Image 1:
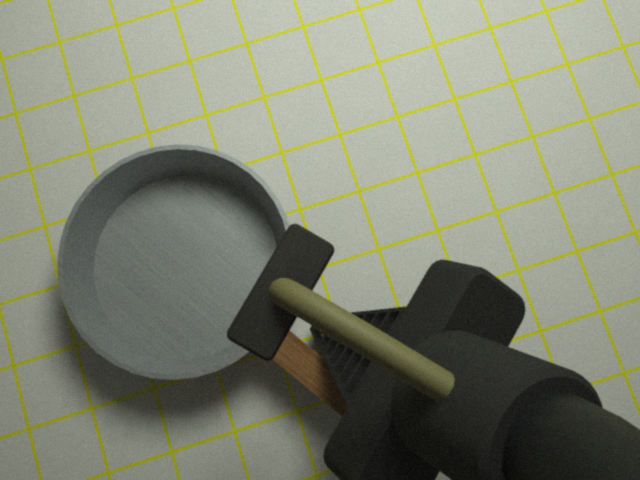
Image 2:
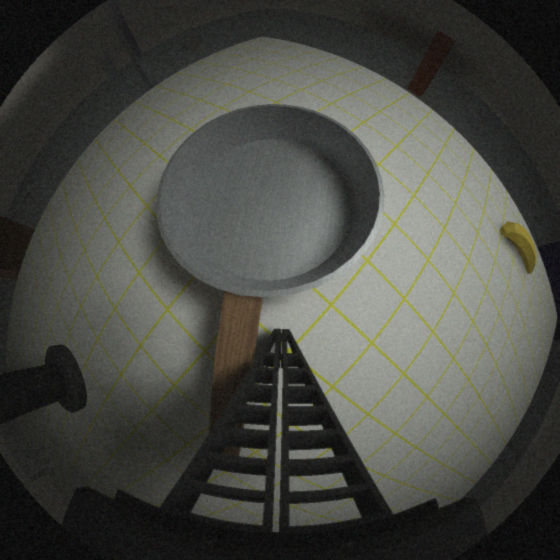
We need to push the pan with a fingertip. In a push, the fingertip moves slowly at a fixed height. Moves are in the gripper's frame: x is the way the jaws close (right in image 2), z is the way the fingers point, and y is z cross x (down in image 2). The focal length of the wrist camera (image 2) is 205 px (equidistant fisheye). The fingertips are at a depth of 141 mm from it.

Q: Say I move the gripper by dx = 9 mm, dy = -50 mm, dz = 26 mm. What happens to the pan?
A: It slides, and turns counterclockwise by about 10° (seen from above).
